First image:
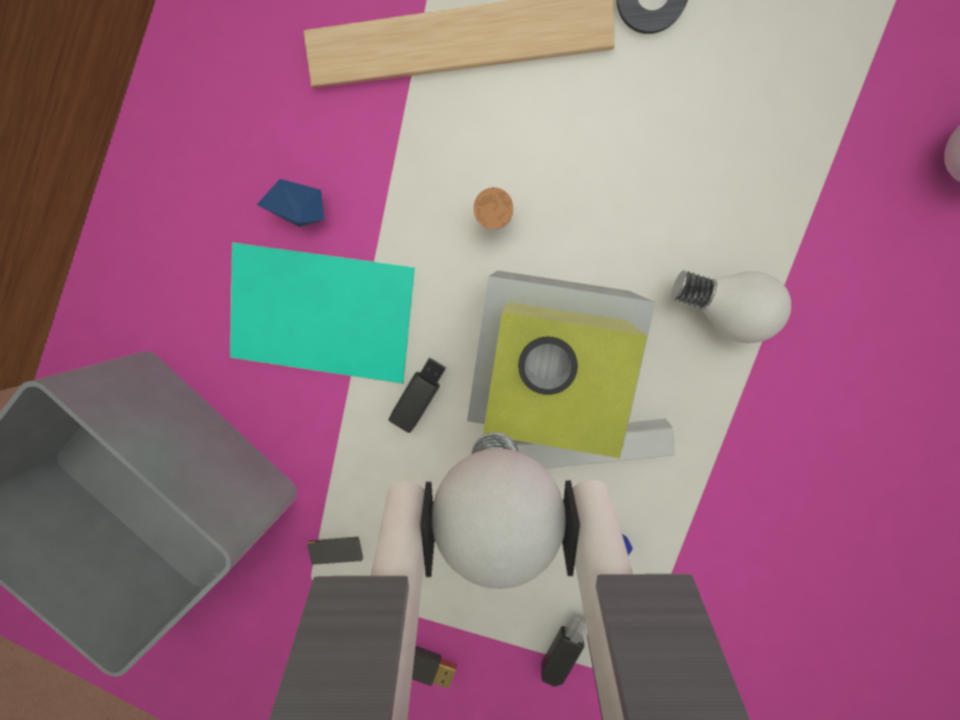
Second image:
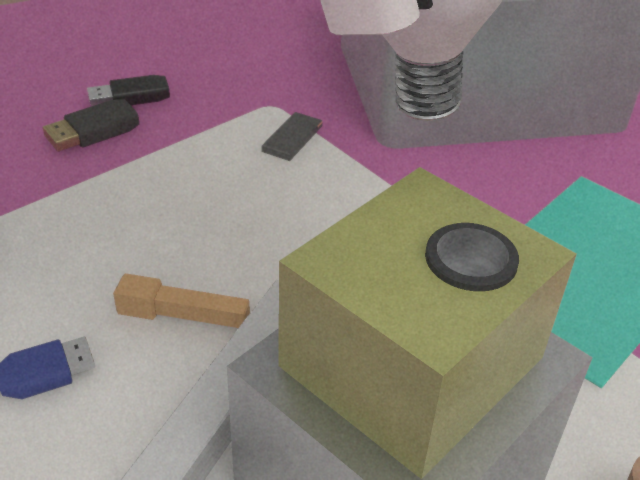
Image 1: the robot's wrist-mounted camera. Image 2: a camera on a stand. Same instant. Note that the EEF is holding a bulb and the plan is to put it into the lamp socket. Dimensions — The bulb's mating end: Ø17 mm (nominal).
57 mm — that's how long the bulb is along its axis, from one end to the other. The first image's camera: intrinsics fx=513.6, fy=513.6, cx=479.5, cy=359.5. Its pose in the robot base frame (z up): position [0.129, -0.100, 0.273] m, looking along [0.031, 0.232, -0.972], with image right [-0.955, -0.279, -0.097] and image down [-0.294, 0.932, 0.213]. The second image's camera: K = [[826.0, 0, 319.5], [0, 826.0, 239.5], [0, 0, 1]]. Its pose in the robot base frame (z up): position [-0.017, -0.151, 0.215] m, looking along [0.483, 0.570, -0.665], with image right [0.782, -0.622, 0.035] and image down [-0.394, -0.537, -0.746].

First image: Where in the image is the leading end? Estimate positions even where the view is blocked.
(494, 452)
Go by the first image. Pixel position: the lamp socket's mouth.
(547, 366)
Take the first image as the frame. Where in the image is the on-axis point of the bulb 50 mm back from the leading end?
(499, 540)
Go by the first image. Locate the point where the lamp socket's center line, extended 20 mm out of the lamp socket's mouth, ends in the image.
(549, 379)
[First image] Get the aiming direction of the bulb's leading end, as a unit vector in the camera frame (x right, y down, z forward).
[0.00, -0.29, 0.96]
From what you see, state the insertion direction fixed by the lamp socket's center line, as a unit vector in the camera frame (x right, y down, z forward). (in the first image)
[0.10, -0.21, 0.97]
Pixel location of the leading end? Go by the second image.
(428, 103)
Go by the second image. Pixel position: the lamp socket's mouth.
(472, 251)
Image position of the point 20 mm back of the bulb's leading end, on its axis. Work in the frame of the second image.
(429, 32)
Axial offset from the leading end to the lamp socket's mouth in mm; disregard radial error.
23.1 mm
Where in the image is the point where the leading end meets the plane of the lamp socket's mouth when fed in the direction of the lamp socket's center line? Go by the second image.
(418, 175)
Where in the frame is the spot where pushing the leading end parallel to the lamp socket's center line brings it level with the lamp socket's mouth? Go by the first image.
(498, 430)
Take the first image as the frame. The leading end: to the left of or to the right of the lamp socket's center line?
Left
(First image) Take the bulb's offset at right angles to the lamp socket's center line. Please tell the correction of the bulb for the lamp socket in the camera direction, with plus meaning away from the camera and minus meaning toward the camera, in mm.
-27.0 mm
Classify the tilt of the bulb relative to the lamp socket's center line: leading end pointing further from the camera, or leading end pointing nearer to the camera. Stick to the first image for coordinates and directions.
Nearer
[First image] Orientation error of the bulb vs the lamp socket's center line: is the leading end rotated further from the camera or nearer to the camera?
Nearer
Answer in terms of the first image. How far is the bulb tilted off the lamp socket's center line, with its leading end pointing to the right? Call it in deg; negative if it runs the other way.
-6
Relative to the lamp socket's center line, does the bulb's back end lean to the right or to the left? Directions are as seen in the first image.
Right
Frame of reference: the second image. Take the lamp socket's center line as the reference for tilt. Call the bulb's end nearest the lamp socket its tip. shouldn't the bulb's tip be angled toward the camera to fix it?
yes
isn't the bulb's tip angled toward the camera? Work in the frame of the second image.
no
